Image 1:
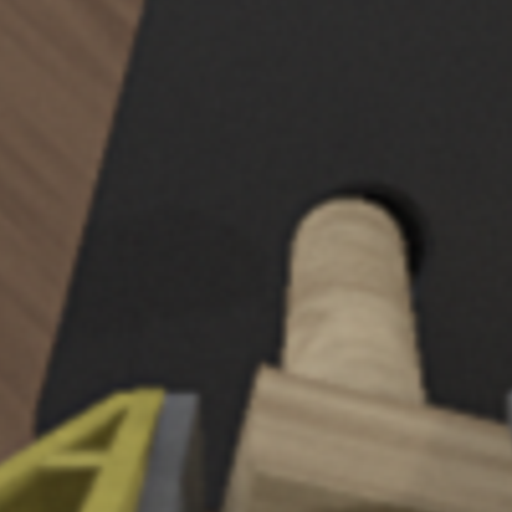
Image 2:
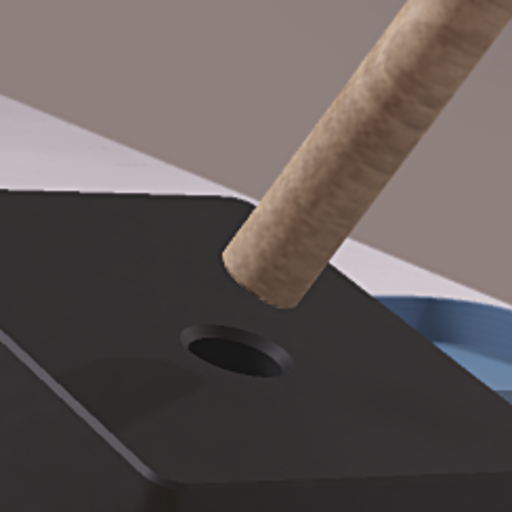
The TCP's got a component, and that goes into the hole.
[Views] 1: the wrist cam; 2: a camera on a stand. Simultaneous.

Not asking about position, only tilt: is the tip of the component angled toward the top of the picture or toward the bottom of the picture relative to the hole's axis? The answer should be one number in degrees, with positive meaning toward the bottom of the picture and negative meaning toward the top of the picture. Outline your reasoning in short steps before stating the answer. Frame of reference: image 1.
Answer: Tip at [348, 252]
50 mm back along its center line: [353, 462]
If it were straight, that would be at [204, 261]
The difference has a component of 202.3 px toward the bottom of the picture
At about 14.92 px/mm, that's 202.3 / 14.92 = 13.6 mm
Its tail end leans asin(13.6 / 50) = 16° that way, so its tip points toward the top of the picture
So: -16
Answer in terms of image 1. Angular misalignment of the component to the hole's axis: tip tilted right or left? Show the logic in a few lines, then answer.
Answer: Tip at [348, 252]
50 mm back along its center line: [353, 462]
If it were straight, that would be at [204, 261]
The difference has a component of 138.0 px right
At about 14.59 px/mm, that's 138.0 / 14.59 = 9.5 mm
Its tail end leans asin(9.5 / 50) = 11° that way, so its tip points left
So: left
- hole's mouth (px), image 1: [367, 249]
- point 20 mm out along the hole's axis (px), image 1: [327, 251]
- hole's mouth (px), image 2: [237, 350]
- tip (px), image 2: [257, 281]
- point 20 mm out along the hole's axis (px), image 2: [283, 193]
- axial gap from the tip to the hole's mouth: 9.0 mm
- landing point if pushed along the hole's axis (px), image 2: [237, 351]
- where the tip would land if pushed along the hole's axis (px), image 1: [364, 251]
